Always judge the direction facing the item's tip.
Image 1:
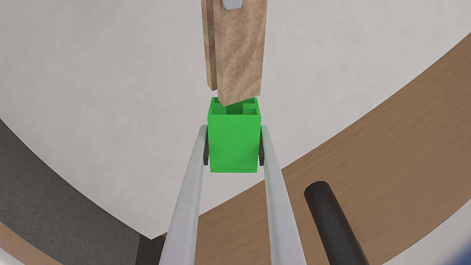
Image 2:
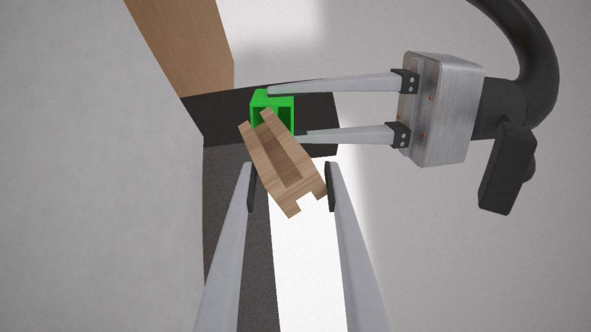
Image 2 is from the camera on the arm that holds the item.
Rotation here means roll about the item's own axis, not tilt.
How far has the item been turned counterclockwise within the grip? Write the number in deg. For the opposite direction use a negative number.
-27.3
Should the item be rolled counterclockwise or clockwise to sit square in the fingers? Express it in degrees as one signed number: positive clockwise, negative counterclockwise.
-27.3
